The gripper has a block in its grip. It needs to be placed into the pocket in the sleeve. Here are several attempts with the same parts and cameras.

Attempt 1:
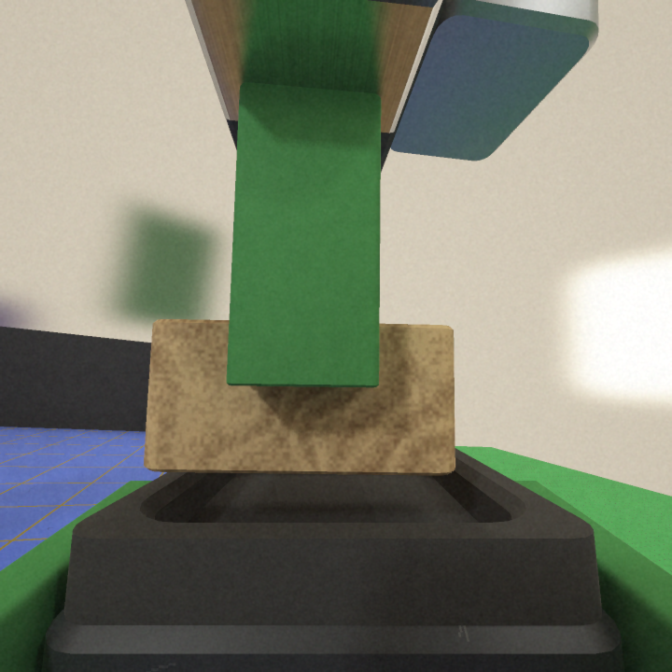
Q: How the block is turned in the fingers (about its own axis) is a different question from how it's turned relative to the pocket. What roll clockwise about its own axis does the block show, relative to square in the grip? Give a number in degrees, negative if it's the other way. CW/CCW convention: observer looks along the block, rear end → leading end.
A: 3.6
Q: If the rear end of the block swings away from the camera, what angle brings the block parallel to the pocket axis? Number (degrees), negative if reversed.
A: 3.1
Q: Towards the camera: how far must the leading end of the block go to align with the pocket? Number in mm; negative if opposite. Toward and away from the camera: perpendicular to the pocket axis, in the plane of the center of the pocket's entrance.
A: -2.3

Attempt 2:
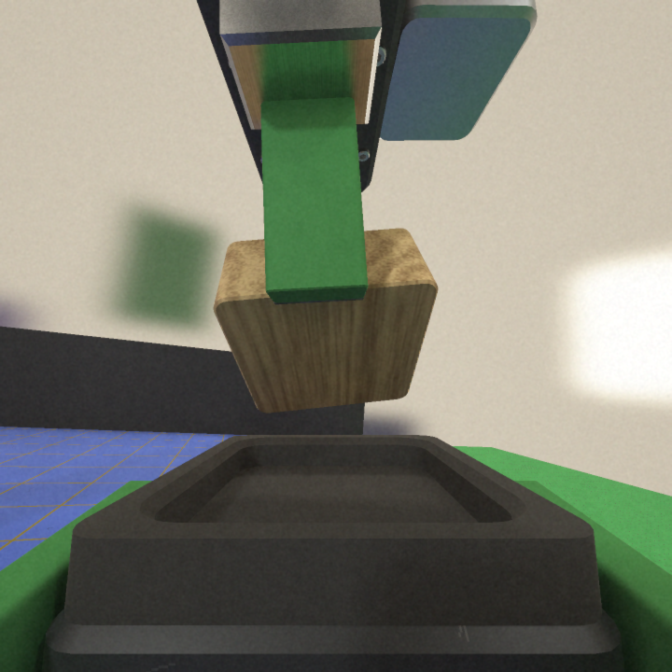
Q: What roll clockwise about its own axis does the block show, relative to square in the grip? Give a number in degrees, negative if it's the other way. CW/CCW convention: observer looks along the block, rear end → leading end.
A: -2.1
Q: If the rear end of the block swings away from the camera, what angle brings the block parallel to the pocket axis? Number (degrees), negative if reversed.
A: -34.1
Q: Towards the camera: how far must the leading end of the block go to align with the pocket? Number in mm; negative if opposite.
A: 7.4
